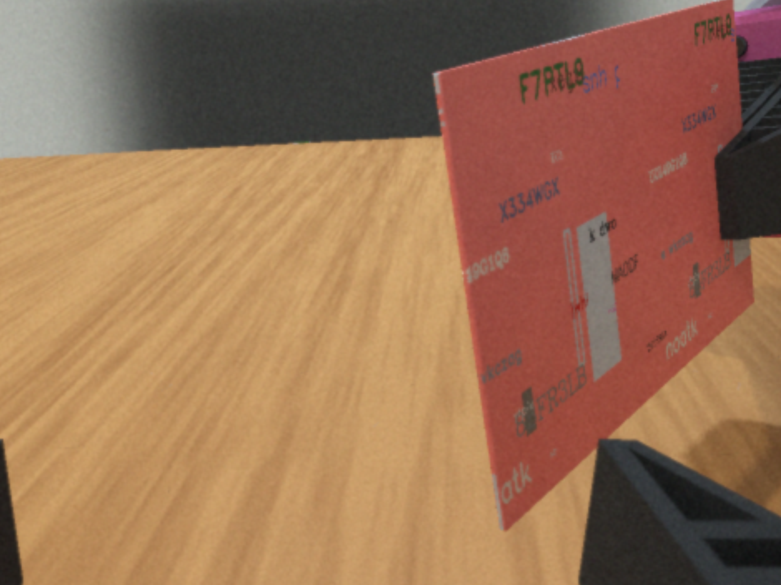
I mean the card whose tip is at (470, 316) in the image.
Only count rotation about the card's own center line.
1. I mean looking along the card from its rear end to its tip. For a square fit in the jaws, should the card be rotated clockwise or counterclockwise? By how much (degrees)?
0°

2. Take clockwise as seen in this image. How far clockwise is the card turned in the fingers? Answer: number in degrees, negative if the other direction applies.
0

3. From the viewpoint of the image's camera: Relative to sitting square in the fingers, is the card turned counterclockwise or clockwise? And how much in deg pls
0°
